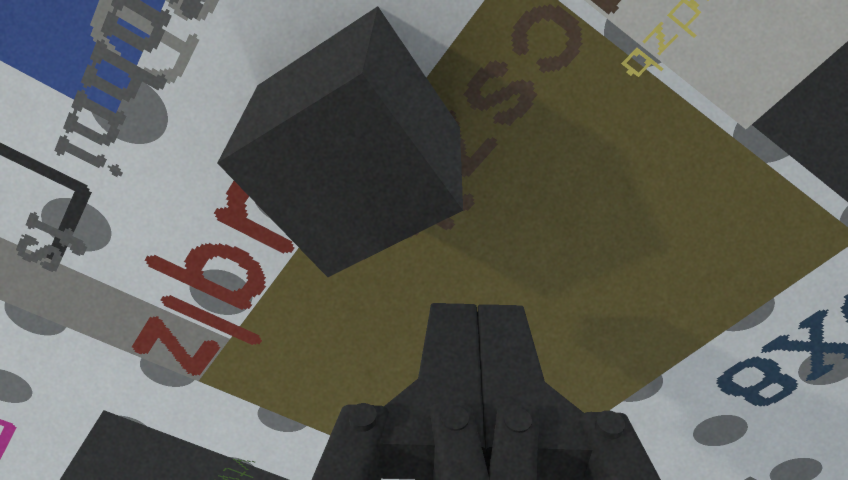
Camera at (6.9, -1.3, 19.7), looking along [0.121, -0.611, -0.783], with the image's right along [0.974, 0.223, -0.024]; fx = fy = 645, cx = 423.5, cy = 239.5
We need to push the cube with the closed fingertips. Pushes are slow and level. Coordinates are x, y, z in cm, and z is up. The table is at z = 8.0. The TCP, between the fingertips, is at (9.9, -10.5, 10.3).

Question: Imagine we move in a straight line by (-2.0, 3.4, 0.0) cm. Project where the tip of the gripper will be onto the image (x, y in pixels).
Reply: (414, 167)

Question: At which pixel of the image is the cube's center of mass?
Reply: (352, 143)

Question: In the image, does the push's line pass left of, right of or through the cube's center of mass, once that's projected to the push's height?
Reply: Right of it

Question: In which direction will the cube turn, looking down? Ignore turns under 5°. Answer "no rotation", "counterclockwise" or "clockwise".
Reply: counterclockwise

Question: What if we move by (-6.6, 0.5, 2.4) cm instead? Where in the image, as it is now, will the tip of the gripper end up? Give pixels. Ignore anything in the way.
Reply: (92, 332)

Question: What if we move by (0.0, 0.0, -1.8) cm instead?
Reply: (472, 264)

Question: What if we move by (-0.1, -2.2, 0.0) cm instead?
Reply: (442, 388)

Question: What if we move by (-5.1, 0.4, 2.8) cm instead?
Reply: (182, 374)

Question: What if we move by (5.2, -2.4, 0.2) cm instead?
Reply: (662, 437)
